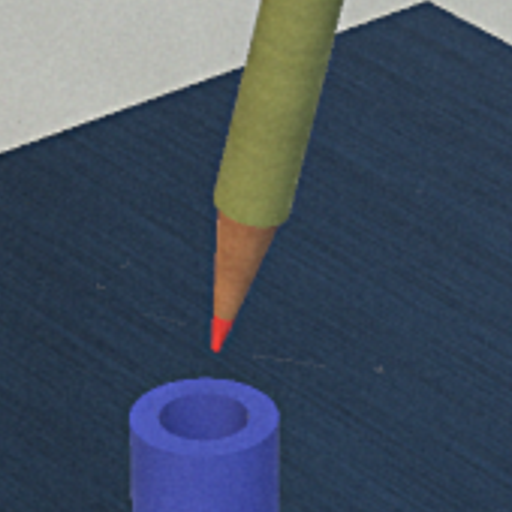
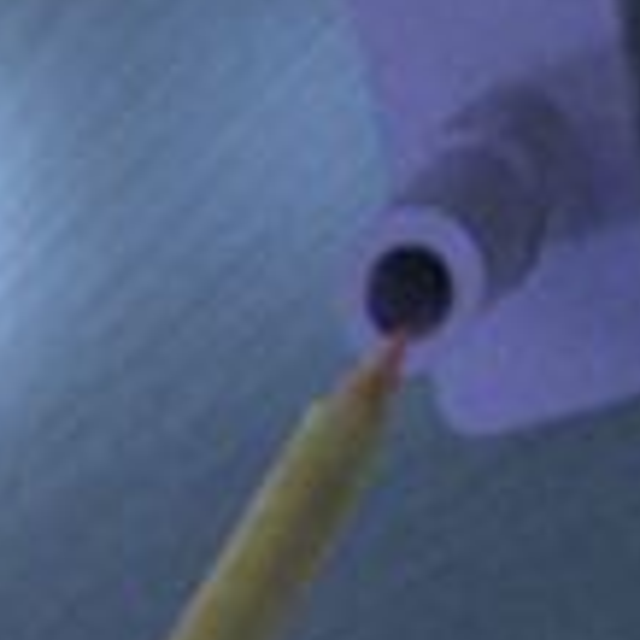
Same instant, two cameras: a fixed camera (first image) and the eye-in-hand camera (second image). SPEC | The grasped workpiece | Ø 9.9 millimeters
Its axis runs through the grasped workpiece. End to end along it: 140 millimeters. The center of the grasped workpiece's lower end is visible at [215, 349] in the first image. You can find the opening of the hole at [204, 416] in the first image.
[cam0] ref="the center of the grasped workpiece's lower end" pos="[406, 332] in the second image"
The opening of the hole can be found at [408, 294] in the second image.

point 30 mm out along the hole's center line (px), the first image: [200, 212]
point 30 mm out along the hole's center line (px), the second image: [345, 376]
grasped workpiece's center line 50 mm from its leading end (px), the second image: [257, 584]
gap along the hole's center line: 9.0 mm
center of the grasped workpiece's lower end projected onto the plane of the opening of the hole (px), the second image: [423, 308]
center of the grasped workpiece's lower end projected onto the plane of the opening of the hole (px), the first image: [216, 408]
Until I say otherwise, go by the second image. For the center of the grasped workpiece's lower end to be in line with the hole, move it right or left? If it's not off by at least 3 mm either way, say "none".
none
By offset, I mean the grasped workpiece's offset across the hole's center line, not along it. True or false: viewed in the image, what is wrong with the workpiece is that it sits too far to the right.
True
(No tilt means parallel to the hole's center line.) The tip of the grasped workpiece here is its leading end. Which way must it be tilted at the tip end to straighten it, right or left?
left
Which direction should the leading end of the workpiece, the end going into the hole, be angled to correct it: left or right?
left
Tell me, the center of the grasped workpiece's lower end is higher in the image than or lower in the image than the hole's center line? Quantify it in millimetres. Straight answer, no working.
lower, 1.4 mm
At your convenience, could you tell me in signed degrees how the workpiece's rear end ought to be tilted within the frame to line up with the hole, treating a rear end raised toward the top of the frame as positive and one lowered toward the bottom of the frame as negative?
+13°
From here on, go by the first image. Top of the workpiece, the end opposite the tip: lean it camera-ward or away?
Away
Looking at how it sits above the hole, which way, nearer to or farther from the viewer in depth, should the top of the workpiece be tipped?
Away from the viewer
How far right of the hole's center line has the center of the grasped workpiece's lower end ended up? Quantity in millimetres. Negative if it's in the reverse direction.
1.7
